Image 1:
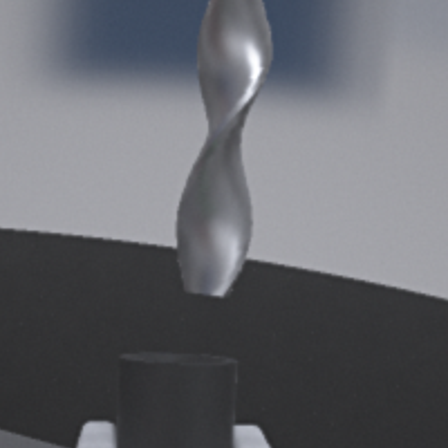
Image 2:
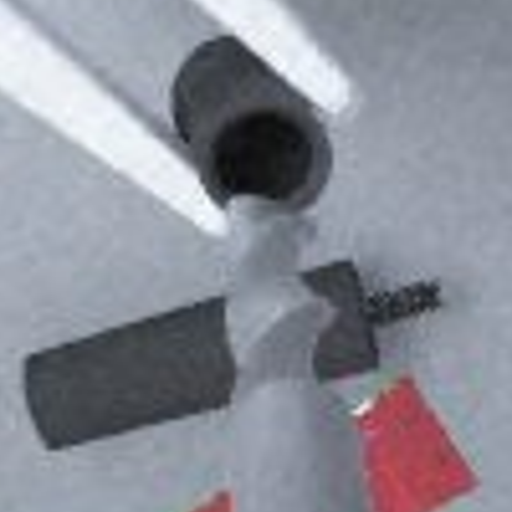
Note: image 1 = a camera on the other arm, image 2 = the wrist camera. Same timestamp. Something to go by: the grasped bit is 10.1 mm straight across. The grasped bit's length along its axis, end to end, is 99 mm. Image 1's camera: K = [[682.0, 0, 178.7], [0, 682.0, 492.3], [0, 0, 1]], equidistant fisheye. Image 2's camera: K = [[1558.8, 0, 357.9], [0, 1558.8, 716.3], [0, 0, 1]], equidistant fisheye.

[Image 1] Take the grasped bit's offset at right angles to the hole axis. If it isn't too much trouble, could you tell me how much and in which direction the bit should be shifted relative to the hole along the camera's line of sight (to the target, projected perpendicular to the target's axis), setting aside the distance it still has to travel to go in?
3.4 mm toward the camera
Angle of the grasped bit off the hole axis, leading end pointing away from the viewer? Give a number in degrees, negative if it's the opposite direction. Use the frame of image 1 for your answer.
1
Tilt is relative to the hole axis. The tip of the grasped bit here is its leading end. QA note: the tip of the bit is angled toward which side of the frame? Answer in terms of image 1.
Left
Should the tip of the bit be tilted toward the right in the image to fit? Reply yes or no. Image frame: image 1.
yes
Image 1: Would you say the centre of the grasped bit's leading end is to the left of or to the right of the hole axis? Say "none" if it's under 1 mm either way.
Right
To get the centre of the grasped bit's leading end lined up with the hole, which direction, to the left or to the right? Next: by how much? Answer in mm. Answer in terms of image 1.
Left, 3.3 mm
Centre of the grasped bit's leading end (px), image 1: (206, 294)
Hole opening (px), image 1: (178, 358)
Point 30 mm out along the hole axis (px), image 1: (187, 128)
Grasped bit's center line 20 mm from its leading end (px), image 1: (223, 147)
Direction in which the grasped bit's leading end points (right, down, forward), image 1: [-0.11, 0.95, 0.30]
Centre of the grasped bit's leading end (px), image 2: (270, 220)
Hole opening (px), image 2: (264, 161)
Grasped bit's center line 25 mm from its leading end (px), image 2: (279, 300)
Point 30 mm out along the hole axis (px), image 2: (295, 234)
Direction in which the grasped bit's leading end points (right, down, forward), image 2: [-0.08, -0.58, 0.81]
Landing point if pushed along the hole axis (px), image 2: (263, 200)
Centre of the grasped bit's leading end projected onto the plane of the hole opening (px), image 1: (203, 357)
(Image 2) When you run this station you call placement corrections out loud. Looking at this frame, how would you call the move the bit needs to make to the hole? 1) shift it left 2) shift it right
2
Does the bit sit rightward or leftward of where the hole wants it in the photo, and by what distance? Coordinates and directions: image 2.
Leftward, 1.8 mm
